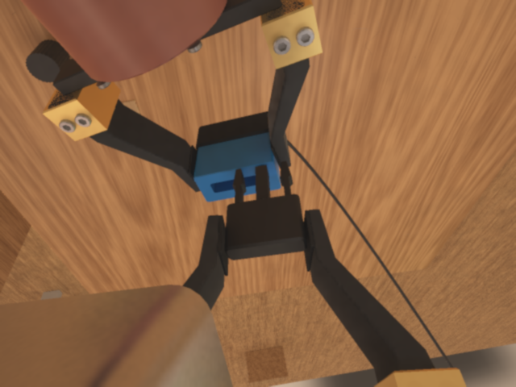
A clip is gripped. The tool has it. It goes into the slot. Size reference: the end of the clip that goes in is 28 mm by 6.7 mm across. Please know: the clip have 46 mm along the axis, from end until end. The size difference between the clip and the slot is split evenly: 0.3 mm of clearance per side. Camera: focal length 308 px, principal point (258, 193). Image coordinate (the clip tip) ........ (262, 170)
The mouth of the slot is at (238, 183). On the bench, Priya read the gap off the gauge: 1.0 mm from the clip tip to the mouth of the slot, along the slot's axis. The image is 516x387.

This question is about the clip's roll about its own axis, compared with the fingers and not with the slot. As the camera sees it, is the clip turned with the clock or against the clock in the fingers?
against
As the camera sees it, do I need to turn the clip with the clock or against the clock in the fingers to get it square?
with
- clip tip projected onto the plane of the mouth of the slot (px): (262, 168)
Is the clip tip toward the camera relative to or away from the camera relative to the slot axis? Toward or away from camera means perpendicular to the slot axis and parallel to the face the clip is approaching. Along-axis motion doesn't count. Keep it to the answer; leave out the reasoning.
toward
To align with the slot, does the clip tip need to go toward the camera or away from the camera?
away
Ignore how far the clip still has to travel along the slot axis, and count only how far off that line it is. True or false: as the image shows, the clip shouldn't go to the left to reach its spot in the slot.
False
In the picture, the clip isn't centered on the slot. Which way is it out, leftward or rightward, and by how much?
Rightward, 12.2 mm
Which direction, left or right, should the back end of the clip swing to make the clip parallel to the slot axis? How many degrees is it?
0°
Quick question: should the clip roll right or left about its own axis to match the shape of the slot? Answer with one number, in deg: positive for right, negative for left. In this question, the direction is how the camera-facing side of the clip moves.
-2
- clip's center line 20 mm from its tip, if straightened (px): (263, 201)
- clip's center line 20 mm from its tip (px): (263, 200)
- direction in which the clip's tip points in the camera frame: [-0.02, -0.73, 0.68]
